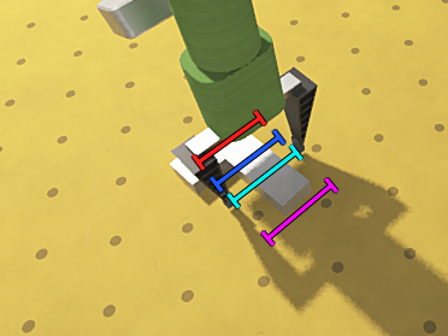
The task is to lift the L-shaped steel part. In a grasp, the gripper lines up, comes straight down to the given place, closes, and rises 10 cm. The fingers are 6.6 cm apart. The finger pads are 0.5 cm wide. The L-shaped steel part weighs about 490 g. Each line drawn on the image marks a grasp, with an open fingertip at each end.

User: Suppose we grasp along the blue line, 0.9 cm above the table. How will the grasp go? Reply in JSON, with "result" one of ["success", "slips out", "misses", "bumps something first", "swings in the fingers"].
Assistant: {"result": "success"}
